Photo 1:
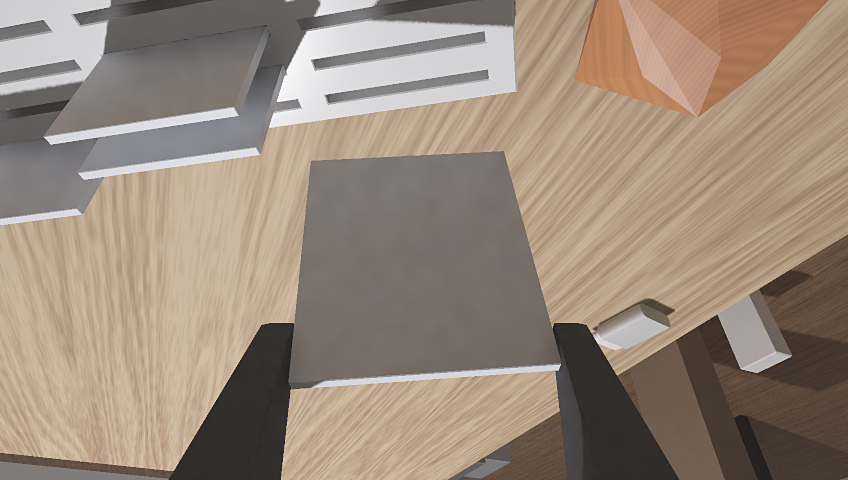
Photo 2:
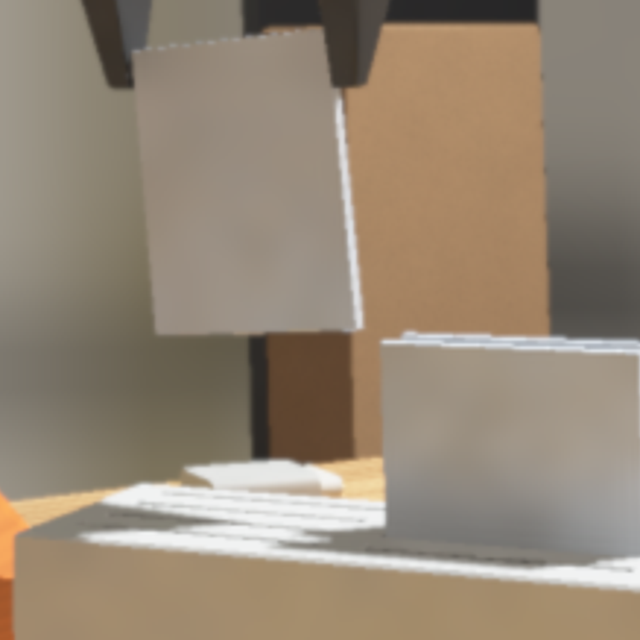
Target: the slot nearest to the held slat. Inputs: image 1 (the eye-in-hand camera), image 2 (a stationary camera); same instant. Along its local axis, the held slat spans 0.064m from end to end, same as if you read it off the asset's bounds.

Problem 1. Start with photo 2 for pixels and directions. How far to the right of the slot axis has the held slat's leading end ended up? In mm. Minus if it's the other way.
-2.1

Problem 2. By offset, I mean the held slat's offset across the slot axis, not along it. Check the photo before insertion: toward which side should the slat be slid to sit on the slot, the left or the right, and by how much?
The right, 2.1 mm

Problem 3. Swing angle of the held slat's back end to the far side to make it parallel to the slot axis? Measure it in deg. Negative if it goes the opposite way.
-2

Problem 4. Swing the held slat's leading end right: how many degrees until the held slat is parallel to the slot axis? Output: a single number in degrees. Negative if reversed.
-4

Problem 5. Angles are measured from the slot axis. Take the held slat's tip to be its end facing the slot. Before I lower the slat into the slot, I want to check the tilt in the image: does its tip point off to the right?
Yes

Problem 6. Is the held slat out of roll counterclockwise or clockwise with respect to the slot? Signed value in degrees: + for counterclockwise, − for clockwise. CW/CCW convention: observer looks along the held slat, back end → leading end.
-10
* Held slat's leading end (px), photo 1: x=408, y=159
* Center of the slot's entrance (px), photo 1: x=406, y=87
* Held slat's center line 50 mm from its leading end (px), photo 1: x=421, y=314
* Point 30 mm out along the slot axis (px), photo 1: x=403, y=148
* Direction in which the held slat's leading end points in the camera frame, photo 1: [-0.08, -0.76, 0.65]
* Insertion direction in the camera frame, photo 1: [0.00, -0.77, 0.64]
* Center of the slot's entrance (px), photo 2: x=269, y=500
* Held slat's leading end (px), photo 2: x=256, y=332
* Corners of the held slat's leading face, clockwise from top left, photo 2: x=156, y=335, x=163, y=334, x=363, y=328, x=356, y=330
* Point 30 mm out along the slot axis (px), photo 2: x=266, y=361
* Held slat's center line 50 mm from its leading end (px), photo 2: x=235, y=104
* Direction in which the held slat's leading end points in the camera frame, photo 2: [0.08, 0.99, -0.12]
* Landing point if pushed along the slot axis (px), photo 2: x=260, y=501
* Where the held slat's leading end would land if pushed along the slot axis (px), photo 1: x=410, y=83
